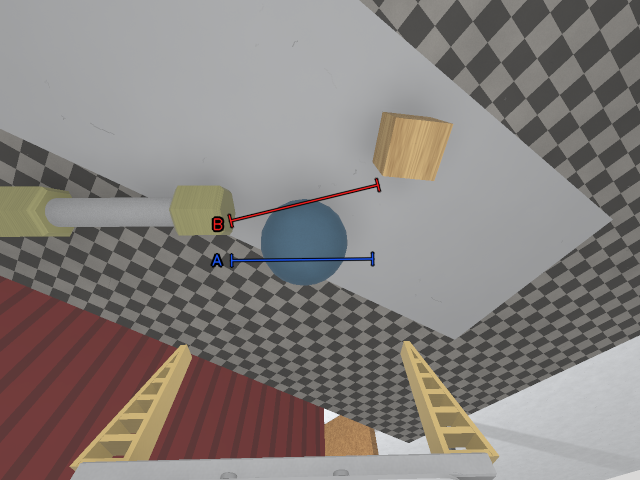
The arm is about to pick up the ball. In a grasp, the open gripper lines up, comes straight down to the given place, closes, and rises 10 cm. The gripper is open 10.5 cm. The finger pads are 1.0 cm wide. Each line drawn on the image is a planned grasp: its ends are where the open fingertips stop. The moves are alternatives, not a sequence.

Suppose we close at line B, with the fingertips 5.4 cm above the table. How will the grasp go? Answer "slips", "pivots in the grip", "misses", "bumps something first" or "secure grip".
misses

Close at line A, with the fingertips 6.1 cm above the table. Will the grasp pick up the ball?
No.
